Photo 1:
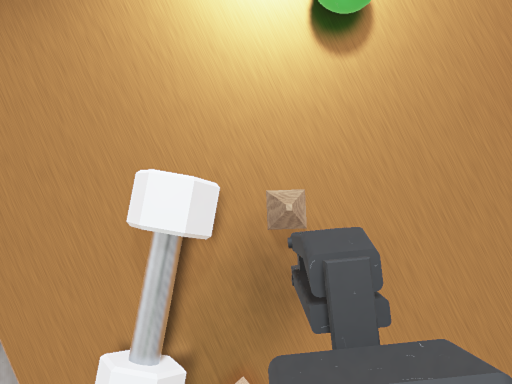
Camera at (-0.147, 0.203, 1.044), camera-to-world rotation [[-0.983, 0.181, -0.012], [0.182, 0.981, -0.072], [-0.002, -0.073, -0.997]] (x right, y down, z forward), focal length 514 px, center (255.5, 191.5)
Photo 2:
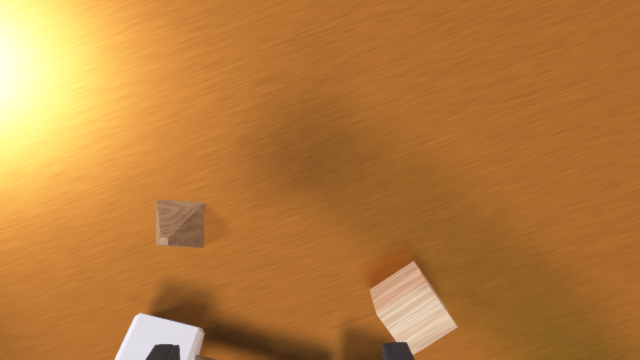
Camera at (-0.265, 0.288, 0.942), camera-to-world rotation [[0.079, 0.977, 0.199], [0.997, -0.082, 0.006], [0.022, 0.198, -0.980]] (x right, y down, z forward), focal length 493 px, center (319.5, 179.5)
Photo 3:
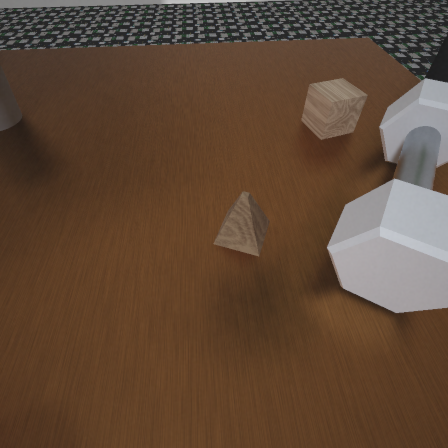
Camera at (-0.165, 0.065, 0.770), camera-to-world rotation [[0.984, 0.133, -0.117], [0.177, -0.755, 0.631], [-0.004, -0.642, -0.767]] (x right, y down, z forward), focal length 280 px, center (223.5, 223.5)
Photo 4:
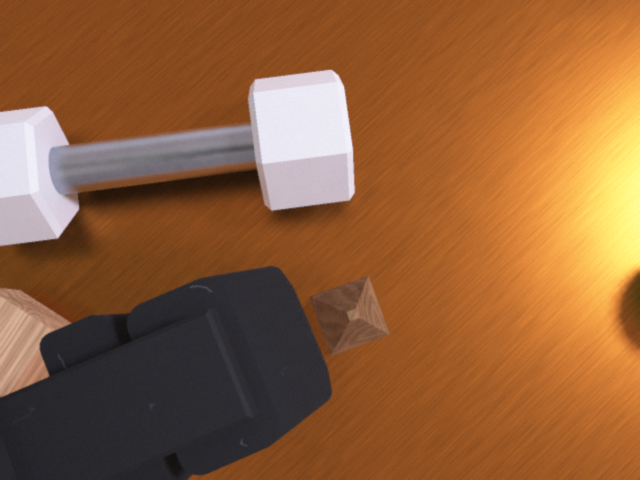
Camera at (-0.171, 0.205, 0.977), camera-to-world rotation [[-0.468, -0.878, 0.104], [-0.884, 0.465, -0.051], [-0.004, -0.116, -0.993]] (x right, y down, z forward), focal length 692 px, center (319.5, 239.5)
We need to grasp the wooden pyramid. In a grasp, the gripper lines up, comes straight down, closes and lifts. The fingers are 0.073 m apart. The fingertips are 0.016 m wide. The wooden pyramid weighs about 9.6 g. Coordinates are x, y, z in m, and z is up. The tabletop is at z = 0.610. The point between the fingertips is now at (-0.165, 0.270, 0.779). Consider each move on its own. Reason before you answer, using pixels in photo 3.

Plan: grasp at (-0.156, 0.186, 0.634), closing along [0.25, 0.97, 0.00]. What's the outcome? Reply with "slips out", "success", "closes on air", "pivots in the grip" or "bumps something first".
Open fingertips: (252, 263) and (289, 183)
Their height above the table: 0.024 m
Way in: clear.
Between the pads: nothing. They close 0.004 m to the side of it.
Answer: closes on air

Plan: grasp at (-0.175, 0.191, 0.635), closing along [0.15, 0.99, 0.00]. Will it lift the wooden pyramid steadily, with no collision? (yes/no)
Open fingertips: (226, 251) and (257, 173)
Their height above the table: 0.025 m
Way in: clear.
The fingers overlap it by 0.013 m from their tips.
Width at the pads: 0.013 m
Once gripped, the pads press on it about 20° from head-on.
Weight: about 9.6 g
Center of mass: (243, 222), 0.000 m horizontally from the middle of where it's gripped
The pads can hold that.
Answer: yes
